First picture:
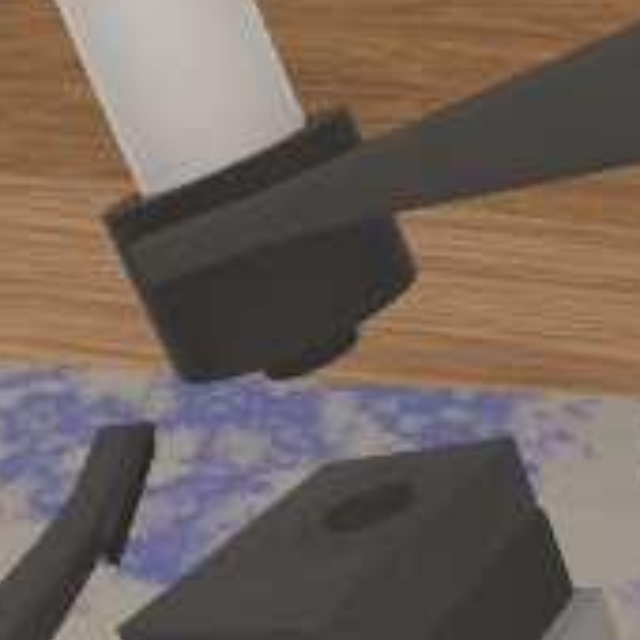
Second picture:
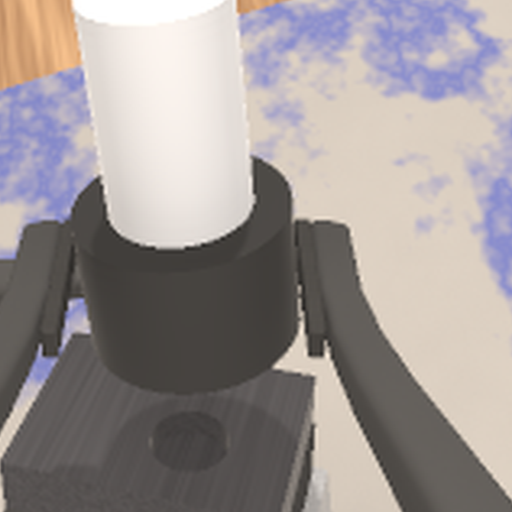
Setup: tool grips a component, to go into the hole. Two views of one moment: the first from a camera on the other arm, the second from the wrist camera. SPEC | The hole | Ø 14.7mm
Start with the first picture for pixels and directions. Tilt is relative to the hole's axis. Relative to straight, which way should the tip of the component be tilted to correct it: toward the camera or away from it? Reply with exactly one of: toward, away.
toward
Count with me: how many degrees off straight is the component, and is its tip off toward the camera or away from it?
5 degrees, away from the camera.
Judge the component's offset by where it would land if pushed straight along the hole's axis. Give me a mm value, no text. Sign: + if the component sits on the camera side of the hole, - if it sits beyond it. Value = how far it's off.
-1.6
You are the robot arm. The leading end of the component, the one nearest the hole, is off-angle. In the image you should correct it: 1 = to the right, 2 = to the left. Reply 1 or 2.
2
